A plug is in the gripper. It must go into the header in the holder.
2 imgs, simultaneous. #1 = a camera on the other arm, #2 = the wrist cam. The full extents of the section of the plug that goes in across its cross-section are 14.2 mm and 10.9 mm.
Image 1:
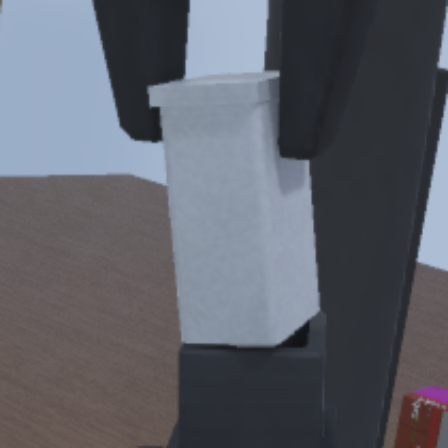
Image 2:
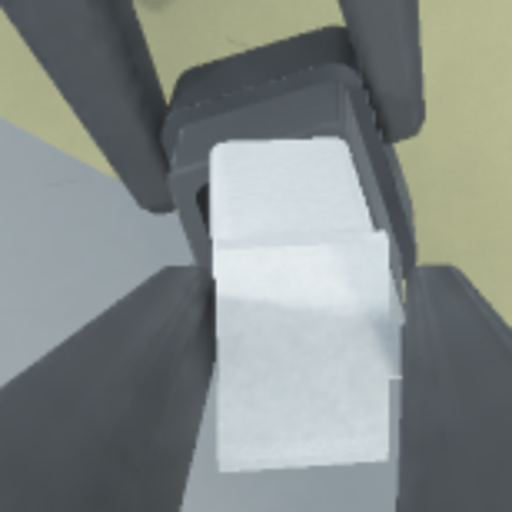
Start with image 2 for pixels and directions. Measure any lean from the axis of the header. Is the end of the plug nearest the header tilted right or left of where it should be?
left
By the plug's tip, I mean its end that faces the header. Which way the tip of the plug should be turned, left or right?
It should be turned to the right.
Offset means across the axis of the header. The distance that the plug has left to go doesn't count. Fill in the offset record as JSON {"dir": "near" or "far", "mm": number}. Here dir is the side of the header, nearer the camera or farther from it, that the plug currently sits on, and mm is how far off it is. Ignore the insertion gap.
{"dir": "near", "mm": 2.4}
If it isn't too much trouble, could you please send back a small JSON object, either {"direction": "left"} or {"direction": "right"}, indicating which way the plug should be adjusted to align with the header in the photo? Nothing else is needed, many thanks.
{"direction": "right"}
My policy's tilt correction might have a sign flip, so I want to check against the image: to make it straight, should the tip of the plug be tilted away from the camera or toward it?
The tip should be tilted toward the camera.
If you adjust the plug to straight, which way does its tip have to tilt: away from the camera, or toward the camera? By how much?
Toward the camera, 2 degrees
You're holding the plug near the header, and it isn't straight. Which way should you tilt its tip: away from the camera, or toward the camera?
toward
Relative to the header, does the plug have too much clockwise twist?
Yes.
